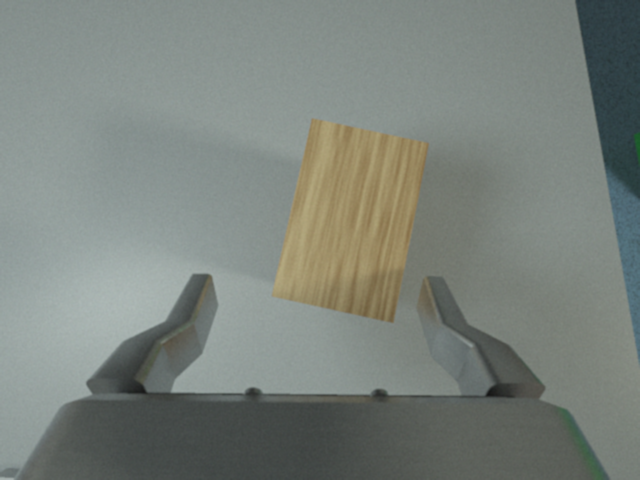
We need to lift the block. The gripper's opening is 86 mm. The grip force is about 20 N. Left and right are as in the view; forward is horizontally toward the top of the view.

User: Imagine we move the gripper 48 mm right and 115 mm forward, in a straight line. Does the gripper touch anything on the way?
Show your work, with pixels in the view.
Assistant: Path of the gripper's tip: (317, 292) to (424, 34)
Height above the table: 83 mm to 83 mm
Nothing is in the way.
Answer: No

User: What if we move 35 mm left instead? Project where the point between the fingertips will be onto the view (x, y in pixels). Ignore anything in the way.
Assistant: (234, 292)

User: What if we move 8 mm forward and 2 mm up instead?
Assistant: (317, 273)
